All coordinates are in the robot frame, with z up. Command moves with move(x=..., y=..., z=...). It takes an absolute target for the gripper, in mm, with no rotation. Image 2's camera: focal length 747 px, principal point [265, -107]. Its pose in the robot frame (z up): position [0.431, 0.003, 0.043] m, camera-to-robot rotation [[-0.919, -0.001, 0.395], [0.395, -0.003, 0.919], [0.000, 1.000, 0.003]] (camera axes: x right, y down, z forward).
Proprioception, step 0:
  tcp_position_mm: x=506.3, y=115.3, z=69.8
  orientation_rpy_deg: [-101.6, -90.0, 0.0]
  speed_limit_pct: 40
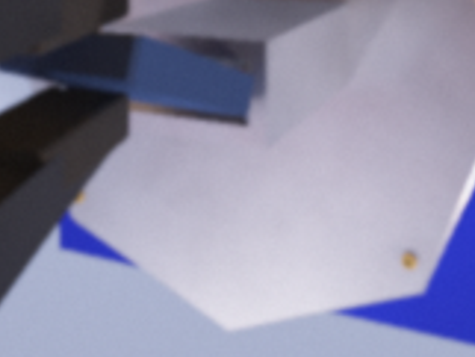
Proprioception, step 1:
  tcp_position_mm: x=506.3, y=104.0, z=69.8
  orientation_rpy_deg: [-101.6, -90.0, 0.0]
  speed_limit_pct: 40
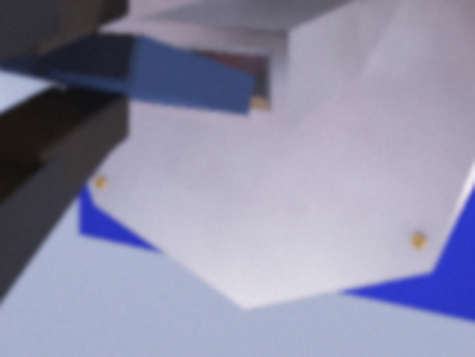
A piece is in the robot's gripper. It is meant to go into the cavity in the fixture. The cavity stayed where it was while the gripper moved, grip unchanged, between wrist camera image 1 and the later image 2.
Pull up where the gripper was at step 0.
x=506.3, y=115.3, z=69.8
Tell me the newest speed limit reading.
40%
